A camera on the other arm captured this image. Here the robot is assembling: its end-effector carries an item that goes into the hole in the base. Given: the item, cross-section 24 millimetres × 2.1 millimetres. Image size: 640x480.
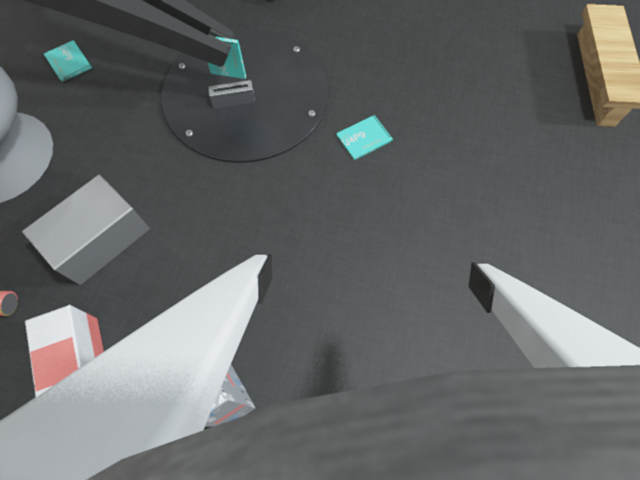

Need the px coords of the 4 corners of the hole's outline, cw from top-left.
(212, 88), (247, 83), (248, 86), (212, 91)
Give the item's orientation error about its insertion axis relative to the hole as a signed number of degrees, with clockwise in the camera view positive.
22°
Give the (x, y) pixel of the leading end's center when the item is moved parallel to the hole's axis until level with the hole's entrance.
(231, 86)
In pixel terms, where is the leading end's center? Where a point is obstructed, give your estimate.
(228, 75)
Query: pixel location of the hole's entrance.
(230, 87)
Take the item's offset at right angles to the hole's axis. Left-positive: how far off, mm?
-1 mm
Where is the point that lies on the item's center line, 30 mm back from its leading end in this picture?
(219, 41)
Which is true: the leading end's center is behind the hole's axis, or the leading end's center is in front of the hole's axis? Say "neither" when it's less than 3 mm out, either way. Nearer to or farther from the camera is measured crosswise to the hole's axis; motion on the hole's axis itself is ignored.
neither
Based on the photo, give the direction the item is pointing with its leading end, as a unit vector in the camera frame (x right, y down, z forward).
[-0.02, 0.35, 0.94]
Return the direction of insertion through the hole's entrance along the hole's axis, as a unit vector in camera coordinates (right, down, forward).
[-0.01, 0.38, 0.92]
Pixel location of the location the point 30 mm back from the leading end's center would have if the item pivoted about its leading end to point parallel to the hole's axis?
(219, 39)
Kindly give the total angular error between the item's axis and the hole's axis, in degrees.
2 degrees
